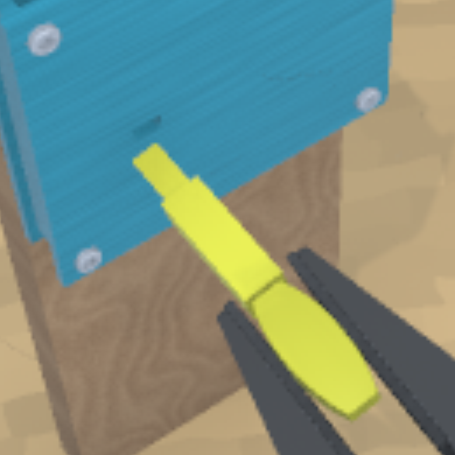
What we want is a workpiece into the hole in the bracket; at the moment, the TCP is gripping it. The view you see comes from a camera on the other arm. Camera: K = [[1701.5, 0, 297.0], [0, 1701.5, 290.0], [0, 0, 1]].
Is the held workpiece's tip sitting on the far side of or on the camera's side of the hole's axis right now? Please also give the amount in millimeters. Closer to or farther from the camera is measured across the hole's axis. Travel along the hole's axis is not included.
far side, 1.0 mm
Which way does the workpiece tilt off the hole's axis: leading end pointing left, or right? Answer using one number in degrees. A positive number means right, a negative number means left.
-1.3
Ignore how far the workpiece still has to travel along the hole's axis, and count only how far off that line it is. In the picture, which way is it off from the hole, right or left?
left
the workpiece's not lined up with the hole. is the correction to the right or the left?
to the right
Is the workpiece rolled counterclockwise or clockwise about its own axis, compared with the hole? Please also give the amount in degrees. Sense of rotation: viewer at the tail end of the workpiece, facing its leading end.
Can't tell exactly from this view: somewhere between 7.0 deg clockwise and 41.0 deg counterclockwise. I'd look again from closer, or from another side.
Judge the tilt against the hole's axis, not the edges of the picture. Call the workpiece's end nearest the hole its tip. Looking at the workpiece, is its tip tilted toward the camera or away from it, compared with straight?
away
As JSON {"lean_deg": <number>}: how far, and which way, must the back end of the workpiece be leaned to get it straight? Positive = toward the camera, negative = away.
{"lean_deg": -2.2}
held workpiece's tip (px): (146, 155)
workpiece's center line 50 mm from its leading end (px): (316, 350)
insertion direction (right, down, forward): [-0.58, -0.69, 0.43]
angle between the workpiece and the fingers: 4.6 deg
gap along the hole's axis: 3.6 mm
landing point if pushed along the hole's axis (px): (135, 142)
